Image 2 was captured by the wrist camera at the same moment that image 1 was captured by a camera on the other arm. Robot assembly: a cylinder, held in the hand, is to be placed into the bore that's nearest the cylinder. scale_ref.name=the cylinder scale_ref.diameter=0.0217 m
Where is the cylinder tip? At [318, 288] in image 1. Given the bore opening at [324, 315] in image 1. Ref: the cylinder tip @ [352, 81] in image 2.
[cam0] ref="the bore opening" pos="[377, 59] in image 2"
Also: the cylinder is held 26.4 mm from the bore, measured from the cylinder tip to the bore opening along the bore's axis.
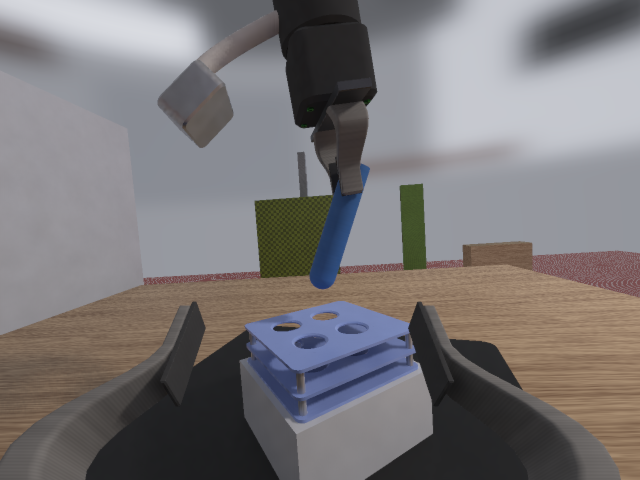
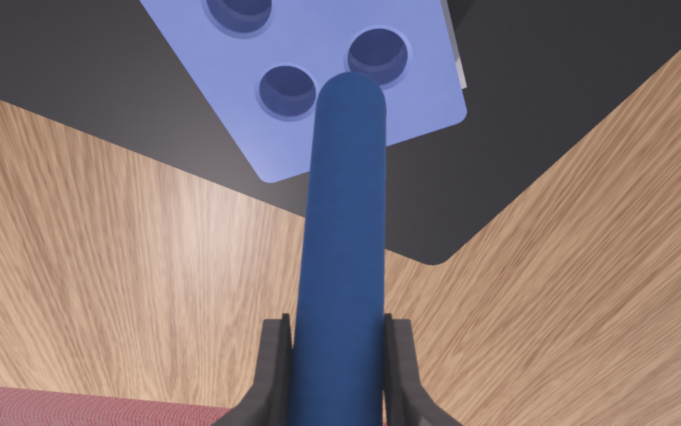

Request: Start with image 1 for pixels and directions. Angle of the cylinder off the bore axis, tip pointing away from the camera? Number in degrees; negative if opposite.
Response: -1
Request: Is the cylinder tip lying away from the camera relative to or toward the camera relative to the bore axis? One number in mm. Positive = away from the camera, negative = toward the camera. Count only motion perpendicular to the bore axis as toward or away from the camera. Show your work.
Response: Image 1: tip at [318, 288], bore at [324, 315]
Image 2: tip at [352, 81], bore at [377, 59]
Let g be the gap along the axis, d the offset away from image 1's camera, and s the offset to the right in image 1
s ≈ -3.5 mm
In image 1 it looks 21.6 mm out along the axis: 0.95 g + 0.32 d = 21.6
In image 2 it looks -8.7 mm across the axis (right is positive): 0.94 d - 0.35 s = -8.7
Solving: g = 26.3 mm, d = -10.6 mm
So: -10.6
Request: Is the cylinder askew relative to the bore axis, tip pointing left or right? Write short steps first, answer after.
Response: Tip at [318, 288]
50 mm back along its center line: [336, 230]
If it were straight, that would be at [314, 227]
The difference has a component of 22.0 px right
At about 1.23 px/mm, that's 22.0 / 1.23 = 17.9 mm
Its tail end leans asin(17.9 / 50) = 21° that way, so its tip points left
So: left
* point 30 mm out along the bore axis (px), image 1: [322, 280]
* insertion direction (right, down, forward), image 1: [0.07, 1.00, 0.06]
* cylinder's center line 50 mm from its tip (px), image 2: [344, 226]
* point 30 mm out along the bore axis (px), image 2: [383, 102]
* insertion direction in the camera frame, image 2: [0.01, -0.69, 0.72]
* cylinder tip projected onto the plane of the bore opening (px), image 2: [351, 45]
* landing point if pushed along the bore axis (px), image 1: [320, 319]
